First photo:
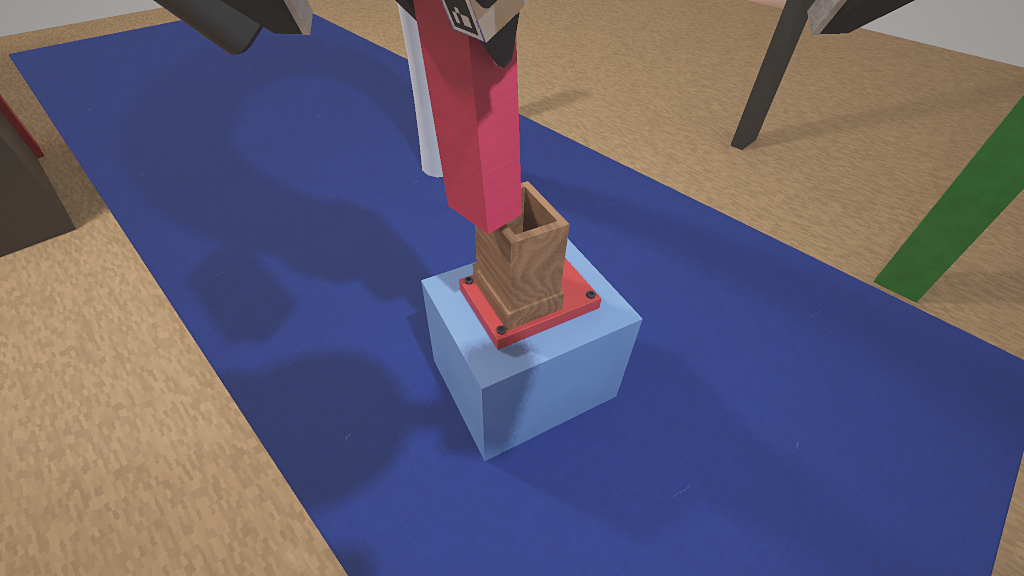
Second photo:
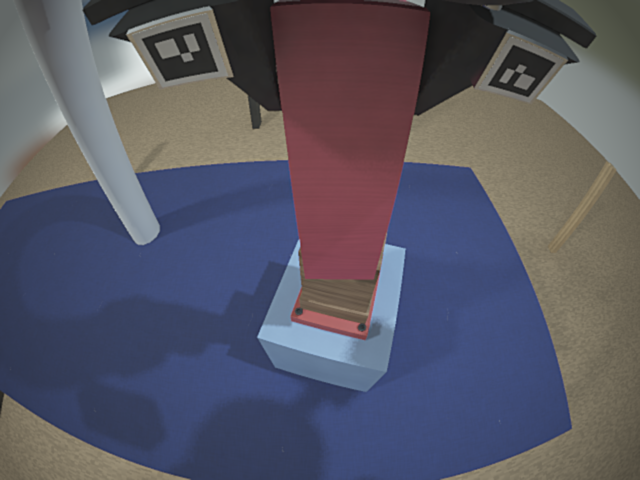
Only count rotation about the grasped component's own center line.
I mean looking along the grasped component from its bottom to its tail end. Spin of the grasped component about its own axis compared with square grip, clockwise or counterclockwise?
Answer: Counterclockwise
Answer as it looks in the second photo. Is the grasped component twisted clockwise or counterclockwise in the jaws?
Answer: Clockwise
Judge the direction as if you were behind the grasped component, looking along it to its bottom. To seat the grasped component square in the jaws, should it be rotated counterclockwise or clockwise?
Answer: Counterclockwise
